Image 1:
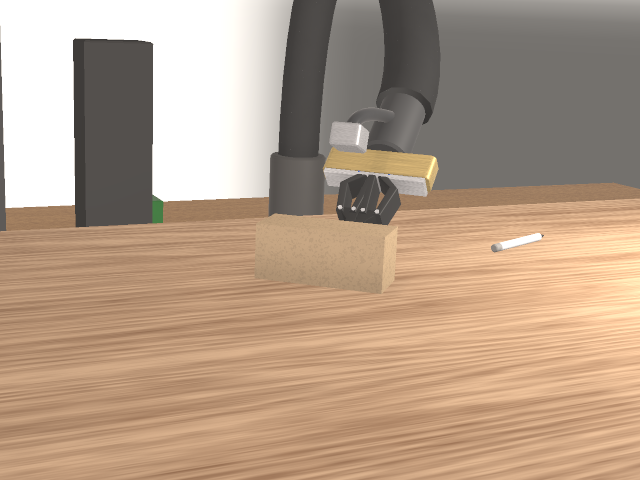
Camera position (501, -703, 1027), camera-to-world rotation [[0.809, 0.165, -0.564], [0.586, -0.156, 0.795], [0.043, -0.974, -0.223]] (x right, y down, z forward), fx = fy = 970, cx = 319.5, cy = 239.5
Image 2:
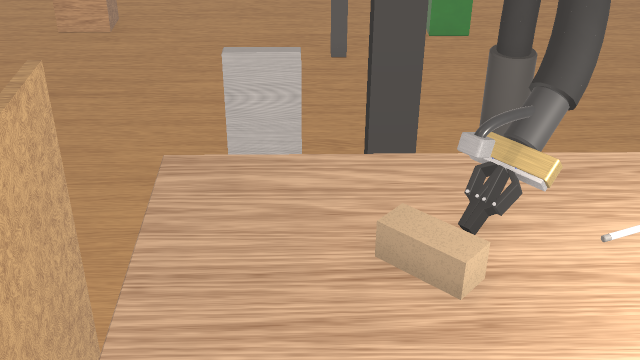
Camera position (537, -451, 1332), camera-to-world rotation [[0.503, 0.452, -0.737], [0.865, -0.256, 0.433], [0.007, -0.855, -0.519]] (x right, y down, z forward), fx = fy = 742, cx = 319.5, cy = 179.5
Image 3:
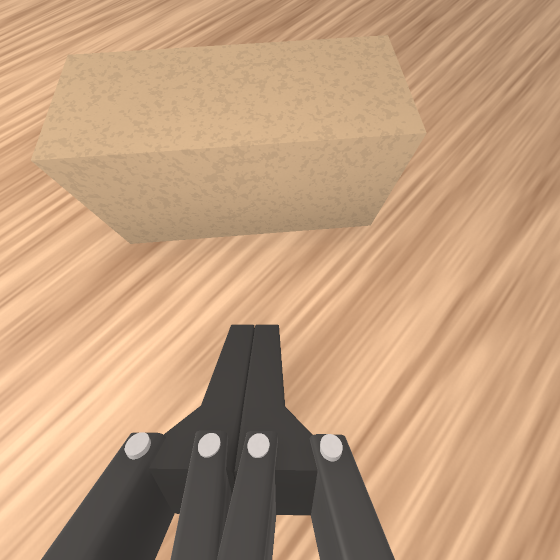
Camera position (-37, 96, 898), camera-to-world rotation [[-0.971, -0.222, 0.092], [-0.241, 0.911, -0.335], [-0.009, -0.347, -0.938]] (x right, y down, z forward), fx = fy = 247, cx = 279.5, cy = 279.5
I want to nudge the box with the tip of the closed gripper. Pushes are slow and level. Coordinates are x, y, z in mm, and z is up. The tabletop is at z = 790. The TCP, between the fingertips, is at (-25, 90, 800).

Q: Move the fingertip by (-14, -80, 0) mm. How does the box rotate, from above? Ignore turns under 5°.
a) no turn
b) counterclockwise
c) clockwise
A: b

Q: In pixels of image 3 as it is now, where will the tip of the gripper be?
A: (329, 190)

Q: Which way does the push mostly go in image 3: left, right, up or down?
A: up

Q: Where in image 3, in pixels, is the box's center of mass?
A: (242, 153)

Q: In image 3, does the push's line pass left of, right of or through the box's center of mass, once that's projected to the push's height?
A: Right of it

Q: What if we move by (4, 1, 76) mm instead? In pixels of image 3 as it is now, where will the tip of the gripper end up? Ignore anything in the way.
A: (134, 282)
